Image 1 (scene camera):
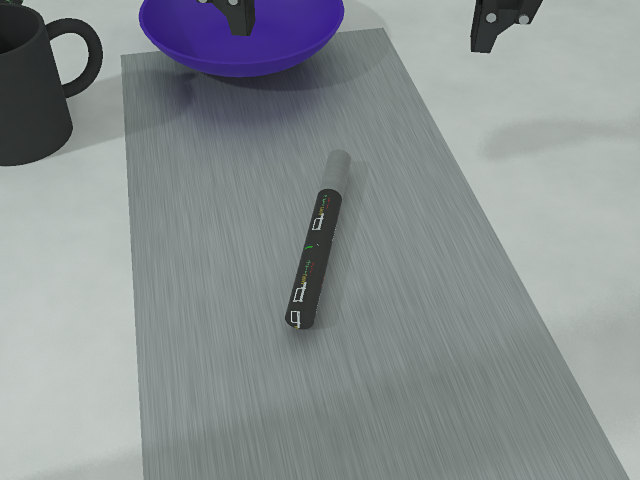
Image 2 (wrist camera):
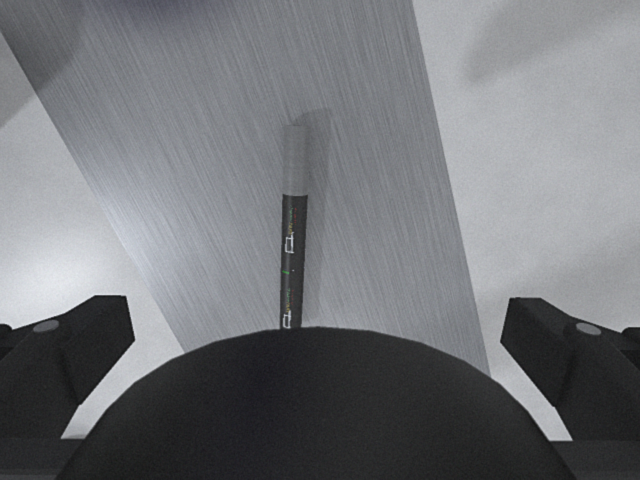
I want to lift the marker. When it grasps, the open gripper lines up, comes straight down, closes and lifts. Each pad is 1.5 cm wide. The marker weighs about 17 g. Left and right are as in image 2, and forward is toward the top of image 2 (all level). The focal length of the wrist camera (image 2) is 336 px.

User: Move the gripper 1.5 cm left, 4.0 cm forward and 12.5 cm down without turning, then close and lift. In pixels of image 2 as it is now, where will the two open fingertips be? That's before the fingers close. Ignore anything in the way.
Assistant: (203, 146) and (385, 147)

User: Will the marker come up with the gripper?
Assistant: Yes

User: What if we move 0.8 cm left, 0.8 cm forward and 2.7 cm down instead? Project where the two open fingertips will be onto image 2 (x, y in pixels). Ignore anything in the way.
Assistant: (144, 258) and (447, 260)

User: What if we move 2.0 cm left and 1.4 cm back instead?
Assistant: (76, 357) and (432, 358)
